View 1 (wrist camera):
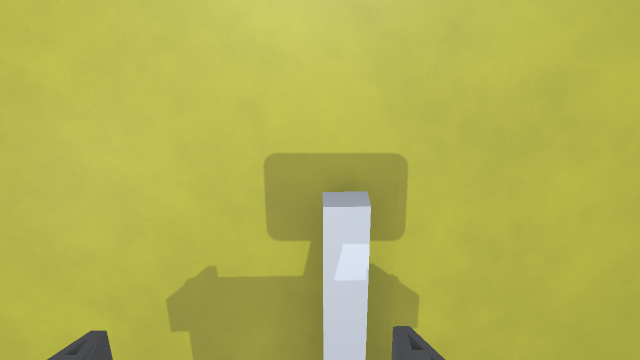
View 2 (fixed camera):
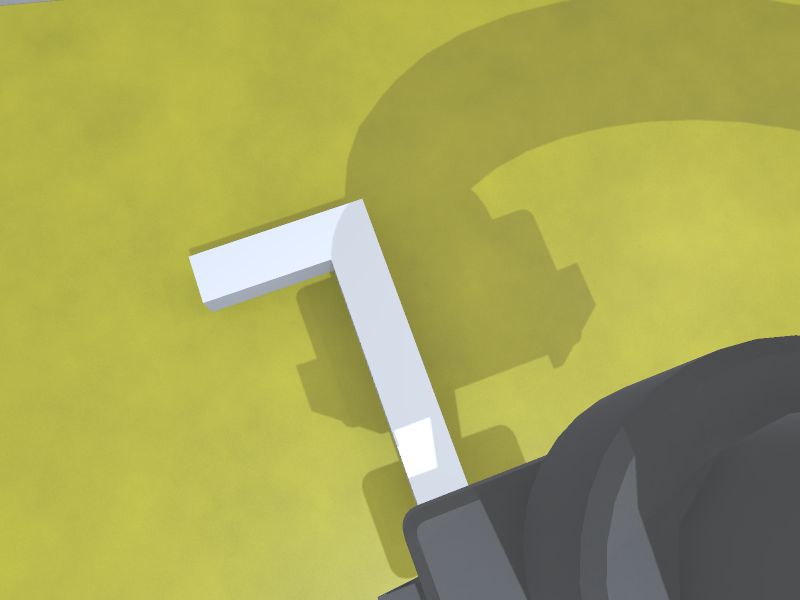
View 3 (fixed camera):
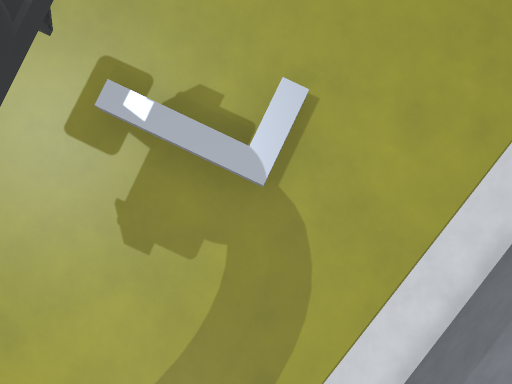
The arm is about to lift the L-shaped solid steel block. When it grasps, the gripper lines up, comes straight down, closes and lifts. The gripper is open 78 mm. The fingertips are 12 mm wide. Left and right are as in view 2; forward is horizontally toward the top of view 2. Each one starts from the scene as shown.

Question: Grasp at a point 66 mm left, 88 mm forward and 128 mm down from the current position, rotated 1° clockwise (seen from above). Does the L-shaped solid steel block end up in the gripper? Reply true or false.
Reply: true

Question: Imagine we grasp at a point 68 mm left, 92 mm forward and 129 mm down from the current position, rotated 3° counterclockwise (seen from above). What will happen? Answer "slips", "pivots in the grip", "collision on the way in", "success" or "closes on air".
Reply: success

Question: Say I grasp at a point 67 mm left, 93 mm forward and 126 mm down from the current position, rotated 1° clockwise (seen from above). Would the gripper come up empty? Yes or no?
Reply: No
